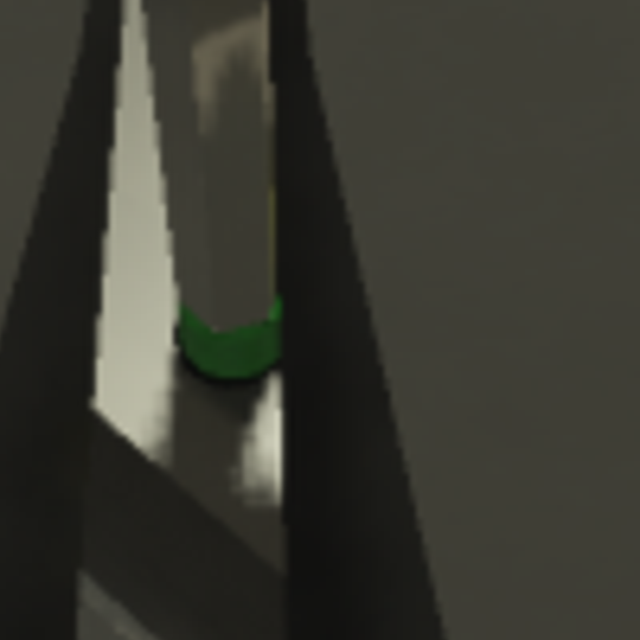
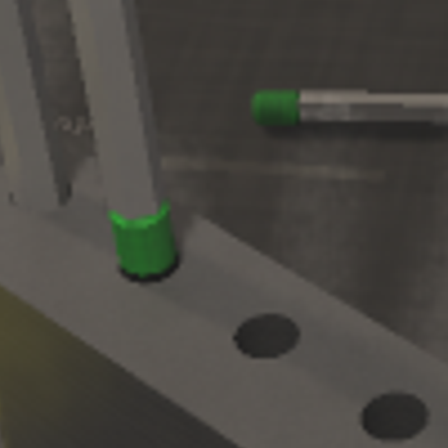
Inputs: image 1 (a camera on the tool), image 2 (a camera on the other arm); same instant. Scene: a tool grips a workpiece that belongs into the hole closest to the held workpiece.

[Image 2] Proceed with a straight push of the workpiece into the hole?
Yes. It's lined up and straight, so guide it straight in.
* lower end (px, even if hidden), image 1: (233, 333)
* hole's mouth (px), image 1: (231, 334)
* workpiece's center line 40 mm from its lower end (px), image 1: (216, 81)
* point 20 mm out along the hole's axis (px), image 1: (223, 221)
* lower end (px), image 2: (148, 261)
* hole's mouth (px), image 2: (149, 262)
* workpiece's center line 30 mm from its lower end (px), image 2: (112, 60)
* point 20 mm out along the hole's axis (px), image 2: (126, 133)
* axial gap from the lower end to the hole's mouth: 0.2 mm
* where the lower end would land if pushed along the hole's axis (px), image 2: (148, 262)
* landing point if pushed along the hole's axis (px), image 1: (233, 334)
